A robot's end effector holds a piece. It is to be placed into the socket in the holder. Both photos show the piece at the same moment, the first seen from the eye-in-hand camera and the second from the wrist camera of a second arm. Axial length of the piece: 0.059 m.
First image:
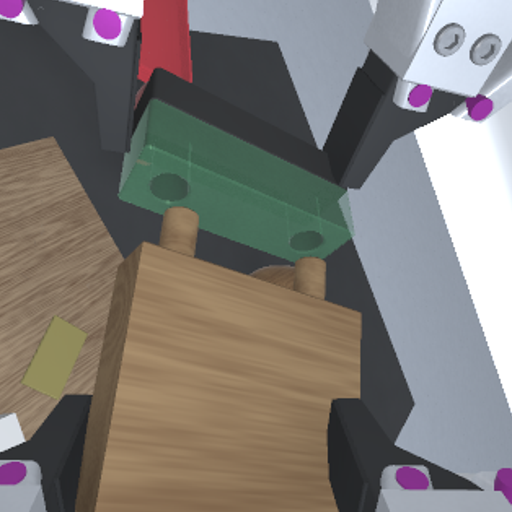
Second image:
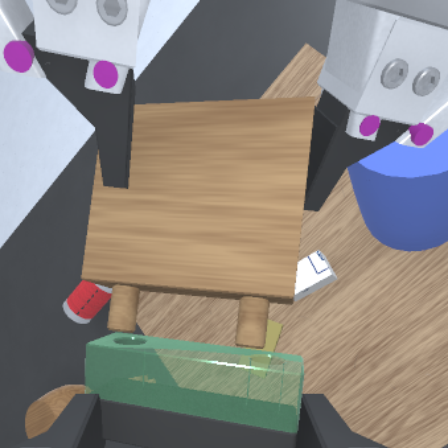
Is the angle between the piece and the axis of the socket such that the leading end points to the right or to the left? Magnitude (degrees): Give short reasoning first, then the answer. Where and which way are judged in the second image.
Leading end at [182, 339]
50 mm back along its center line: [204, 152]
If it were straight, that would be at [195, 135]
The difference has a component of 10.2 px to the right
At about 3.95 px/mm, that's 10.2 / 3.95 = 2.6 mm
Its rear end leans asin(2.6 / 50) = 3° that way, so its leading end points to the left
Answer: Left, 3°
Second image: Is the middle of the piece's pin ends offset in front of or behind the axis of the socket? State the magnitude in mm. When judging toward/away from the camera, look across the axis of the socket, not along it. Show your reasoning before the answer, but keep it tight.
The second image: leading end at [182, 339], socket at [195, 349]
The first image: leading end at [251, 239], socket at [243, 218]
Let g be the gap along the axis, d the offset away from the second image's camera, and s the offset to the right in the second image
s ≈ -3.6 mm
In the second image it looks 2.5 mm out along the axis: 0.97 g + 0.25 d + 0.01 s = 2.5
In the first image it looks 5.0 mm out along the axis: 0.77 g + 0.61 d - 0.2 s = 5.0
Solving: g = 1.2 mm, d = 5.5 mm
Answer: Behind, 5.5 mm
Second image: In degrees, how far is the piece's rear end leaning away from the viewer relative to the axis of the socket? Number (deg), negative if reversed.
11
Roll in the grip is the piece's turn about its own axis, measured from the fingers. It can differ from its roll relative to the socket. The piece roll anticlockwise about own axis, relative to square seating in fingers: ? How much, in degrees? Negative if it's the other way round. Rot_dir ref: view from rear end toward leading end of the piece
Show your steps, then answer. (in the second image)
Across its leading end, its midline runs from [109, 329] to [264, 349]
Square in the fingers, that would run from [98, 329] to [257, 347]
So it's rolled about 29° clockwise
Answer: -29
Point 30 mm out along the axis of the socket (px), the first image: [245, 343]
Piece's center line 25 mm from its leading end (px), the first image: [241, 345]
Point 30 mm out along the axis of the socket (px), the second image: [204, 225]
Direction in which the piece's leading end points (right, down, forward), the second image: [-0.12, 0.99, -0.04]
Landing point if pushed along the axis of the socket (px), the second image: [181, 343]
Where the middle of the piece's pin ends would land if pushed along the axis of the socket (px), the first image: [251, 235]
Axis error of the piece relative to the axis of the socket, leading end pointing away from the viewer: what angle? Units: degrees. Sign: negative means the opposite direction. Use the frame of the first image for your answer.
-10
